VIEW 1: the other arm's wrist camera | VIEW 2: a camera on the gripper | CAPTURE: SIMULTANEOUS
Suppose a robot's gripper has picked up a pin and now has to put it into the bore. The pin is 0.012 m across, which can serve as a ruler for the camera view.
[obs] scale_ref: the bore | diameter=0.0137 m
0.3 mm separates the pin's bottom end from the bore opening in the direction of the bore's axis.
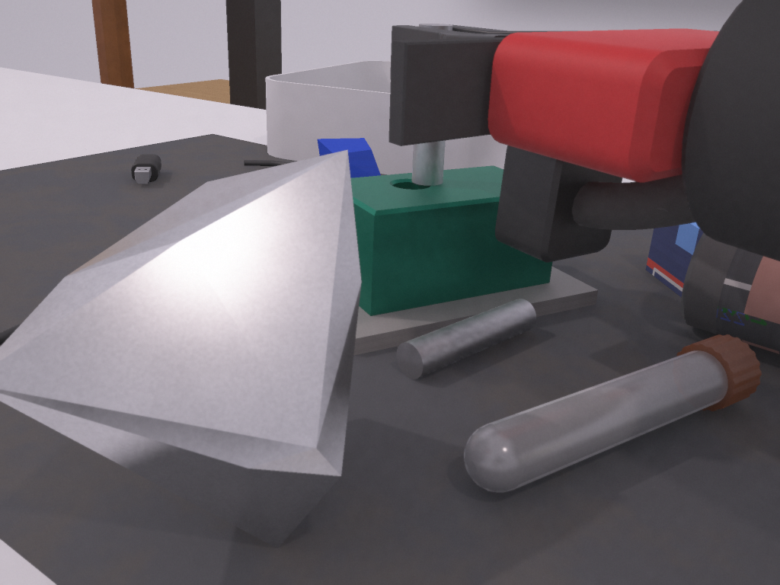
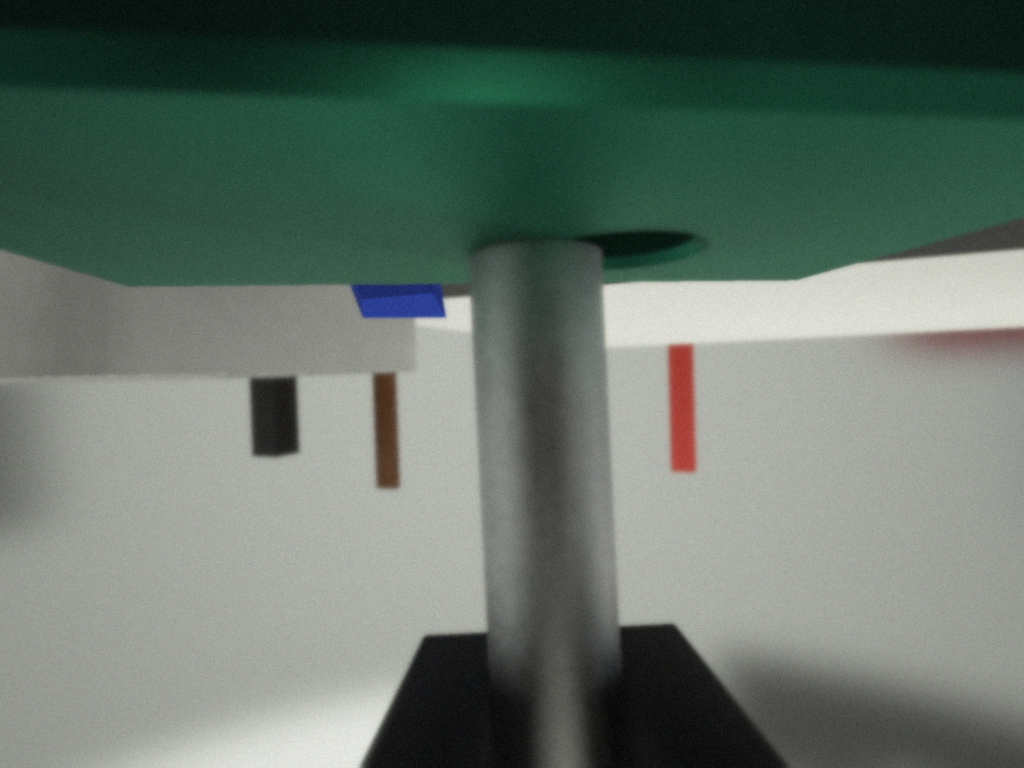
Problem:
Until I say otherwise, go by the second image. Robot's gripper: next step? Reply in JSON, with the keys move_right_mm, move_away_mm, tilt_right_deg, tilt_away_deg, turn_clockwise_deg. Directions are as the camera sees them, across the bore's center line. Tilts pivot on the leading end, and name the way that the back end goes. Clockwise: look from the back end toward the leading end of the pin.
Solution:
{"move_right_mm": 7.6, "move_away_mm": 1.4, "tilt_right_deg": -1, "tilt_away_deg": 0, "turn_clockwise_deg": 0}
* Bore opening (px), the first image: (410, 184)
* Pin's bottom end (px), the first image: (427, 181)
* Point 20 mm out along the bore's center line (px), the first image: (413, 131)
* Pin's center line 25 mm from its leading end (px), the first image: (430, 115)
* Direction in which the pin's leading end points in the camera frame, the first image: [-0.03, 0.91, 0.41]
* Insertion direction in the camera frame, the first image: [-0.04, 0.92, 0.39]
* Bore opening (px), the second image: (618, 253)
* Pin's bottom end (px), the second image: (534, 257)
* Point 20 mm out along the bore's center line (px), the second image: (624, 469)
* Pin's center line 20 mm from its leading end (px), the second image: (545, 476)
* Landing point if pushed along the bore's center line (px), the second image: (534, 254)
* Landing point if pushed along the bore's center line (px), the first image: (427, 182)
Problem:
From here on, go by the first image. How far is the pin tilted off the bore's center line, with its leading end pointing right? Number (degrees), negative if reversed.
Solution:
0.7
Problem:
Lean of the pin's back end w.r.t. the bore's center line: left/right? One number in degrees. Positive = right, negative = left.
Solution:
-0.7
